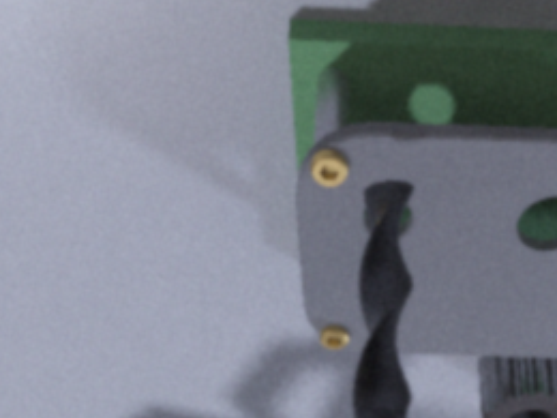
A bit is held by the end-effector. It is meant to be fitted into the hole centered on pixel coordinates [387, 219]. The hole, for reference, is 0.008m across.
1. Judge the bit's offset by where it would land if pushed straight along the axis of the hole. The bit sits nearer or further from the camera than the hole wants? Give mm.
Nearer, 12.8 mm.

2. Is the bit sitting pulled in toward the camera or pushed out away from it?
Pulled in toward the camera, 12.8 mm.

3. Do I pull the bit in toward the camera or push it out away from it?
Push it out away from the camera, 12.8 mm.
